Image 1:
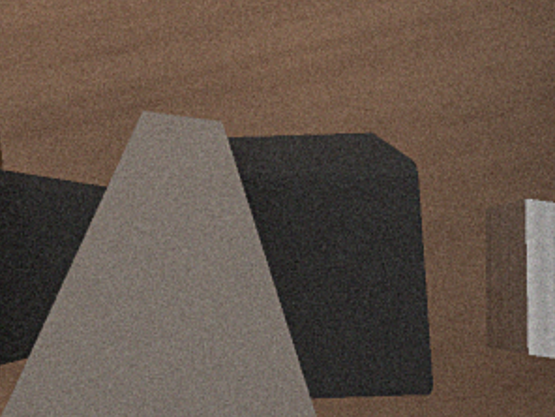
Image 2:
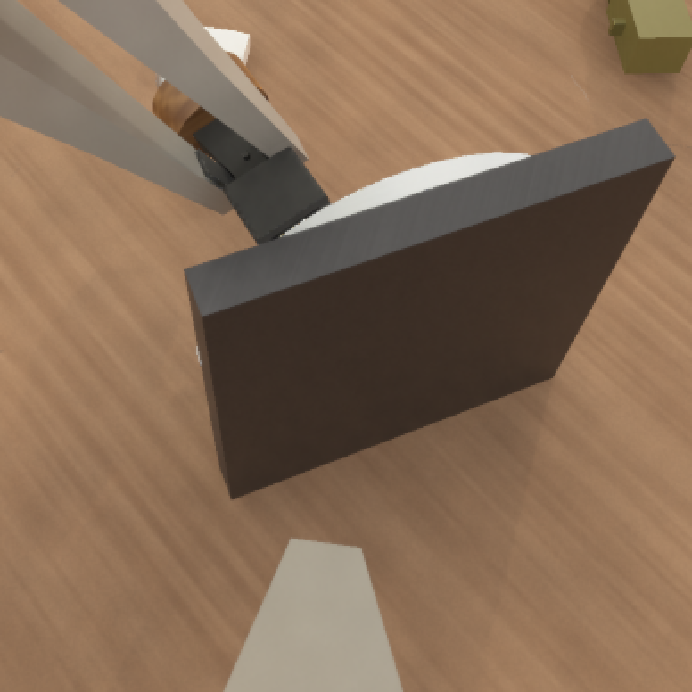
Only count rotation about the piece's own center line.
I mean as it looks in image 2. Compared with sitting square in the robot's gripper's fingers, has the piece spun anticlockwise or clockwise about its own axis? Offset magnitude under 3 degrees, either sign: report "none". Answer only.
clockwise
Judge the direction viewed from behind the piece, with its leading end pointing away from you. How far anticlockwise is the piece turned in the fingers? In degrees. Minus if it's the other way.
14
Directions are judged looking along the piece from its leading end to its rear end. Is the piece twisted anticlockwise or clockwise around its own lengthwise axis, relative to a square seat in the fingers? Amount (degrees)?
clockwise, 14 degrees
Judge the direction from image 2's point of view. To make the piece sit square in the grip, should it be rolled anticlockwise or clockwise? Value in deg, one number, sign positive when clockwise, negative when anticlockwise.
-14
